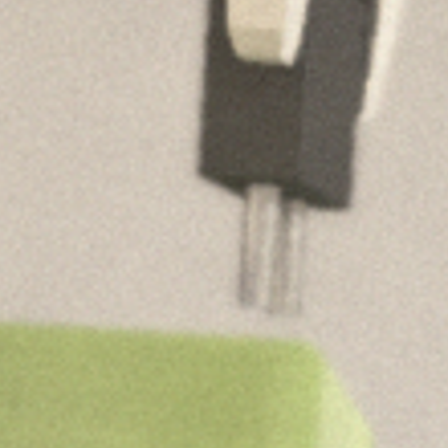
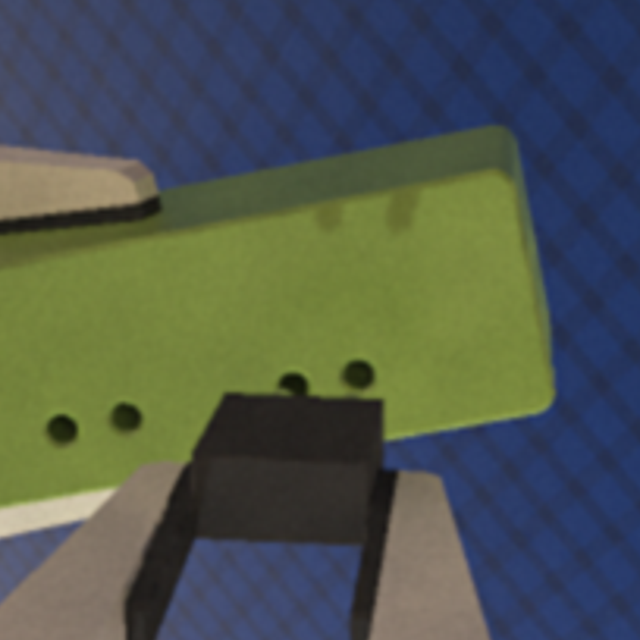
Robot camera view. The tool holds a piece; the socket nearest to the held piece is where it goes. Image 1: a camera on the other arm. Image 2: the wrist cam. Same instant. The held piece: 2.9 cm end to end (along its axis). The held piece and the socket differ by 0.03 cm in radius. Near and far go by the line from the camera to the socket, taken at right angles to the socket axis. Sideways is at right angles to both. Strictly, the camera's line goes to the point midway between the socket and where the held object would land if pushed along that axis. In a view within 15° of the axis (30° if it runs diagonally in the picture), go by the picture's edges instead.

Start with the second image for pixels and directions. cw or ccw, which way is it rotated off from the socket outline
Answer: cw

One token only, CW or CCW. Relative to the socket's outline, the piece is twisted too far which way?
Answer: CW

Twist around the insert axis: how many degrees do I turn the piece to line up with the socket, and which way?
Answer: 13°, counterclockwise
